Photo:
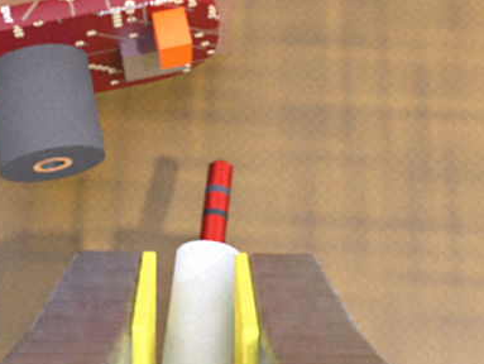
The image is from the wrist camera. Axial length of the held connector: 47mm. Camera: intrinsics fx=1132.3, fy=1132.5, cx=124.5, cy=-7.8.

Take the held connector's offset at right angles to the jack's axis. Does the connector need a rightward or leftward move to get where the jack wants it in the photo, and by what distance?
Leftward, 22.9 mm

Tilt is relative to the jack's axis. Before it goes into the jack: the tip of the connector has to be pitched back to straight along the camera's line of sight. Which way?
Toward the lens

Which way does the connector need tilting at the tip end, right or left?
Left

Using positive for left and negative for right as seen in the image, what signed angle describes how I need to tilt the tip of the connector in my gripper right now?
19°
